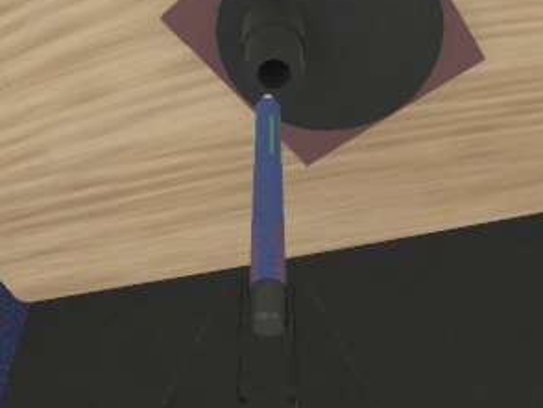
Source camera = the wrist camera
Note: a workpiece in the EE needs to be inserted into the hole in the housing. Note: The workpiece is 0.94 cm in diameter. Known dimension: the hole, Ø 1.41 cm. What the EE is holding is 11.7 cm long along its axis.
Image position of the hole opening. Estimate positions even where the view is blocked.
(274, 74)

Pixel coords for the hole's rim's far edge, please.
(274, 89)

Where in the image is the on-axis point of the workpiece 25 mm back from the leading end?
(267, 124)

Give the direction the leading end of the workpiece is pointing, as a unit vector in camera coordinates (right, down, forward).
[0.00, -0.70, 0.71]

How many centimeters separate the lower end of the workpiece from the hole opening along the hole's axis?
0.78 cm

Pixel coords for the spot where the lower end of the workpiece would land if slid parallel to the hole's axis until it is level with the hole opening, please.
(267, 84)

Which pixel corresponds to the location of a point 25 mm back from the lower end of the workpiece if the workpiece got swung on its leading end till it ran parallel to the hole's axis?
(267, 126)

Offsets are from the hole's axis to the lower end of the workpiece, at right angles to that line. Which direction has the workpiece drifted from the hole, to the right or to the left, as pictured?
It has drifted to the left.

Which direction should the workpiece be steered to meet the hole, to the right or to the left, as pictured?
It should be steered to the right.

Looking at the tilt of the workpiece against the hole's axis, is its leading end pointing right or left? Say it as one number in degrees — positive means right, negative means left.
0

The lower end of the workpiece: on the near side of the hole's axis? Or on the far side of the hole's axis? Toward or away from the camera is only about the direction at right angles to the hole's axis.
far side

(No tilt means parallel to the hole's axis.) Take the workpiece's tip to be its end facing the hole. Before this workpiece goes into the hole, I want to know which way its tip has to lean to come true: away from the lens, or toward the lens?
Toward the lens

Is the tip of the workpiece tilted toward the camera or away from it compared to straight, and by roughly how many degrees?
Away from the camera, 2°
